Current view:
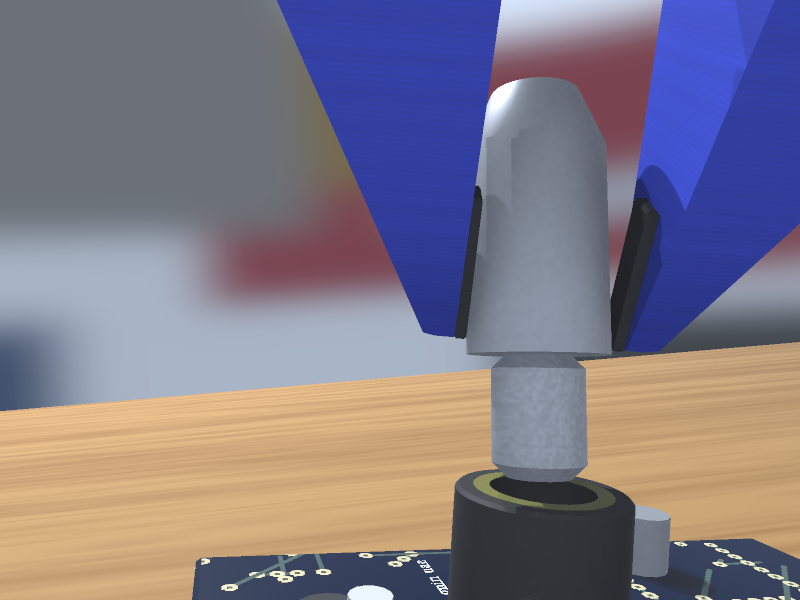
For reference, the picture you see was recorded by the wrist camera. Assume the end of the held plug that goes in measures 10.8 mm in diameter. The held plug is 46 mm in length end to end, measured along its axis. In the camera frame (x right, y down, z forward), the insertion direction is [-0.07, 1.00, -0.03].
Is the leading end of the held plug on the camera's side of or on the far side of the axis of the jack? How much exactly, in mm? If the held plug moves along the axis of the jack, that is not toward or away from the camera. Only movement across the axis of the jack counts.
Far side, 3.4 mm
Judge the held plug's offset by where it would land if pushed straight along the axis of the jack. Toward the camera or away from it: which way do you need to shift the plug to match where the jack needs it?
Toward
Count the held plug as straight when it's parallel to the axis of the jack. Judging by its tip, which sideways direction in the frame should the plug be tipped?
Left
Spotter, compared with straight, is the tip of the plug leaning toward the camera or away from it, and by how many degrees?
Toward the camera, 4°
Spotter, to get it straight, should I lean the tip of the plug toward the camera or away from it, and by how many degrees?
Away from the camera, 4°
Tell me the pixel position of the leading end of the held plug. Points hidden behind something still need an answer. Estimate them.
x=538, y=476
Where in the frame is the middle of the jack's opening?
x=542, y=489
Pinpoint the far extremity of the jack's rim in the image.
x=543, y=477
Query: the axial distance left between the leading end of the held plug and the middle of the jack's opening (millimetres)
0.5 mm
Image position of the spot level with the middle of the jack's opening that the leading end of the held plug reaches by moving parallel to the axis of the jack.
x=538, y=481
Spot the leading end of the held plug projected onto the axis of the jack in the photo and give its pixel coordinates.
x=543, y=484
